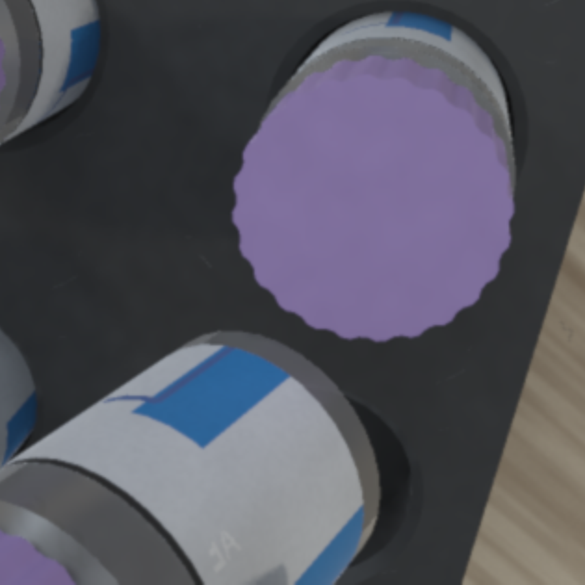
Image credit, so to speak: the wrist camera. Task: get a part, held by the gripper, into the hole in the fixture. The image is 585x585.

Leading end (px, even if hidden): (271, 446)
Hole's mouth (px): (304, 490)
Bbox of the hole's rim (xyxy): [197, 395, 410, 581]
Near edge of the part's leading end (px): (291, 351)
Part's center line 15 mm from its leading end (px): (194, 515)
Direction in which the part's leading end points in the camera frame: [0.41, -0.26, 0.87]
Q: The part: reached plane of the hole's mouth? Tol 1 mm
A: No
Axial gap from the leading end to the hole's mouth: 32 mm
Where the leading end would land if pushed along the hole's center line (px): (310, 334)
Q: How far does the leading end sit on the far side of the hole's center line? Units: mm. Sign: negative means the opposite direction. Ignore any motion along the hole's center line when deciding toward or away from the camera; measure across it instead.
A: -28
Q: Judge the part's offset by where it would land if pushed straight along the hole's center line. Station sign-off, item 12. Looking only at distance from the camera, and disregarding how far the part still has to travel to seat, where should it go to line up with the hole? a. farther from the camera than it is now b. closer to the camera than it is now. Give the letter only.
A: a
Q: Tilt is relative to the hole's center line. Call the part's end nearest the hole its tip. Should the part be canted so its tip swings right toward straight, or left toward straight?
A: Left
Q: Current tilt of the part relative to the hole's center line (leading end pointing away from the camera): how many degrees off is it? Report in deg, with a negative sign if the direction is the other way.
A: -9
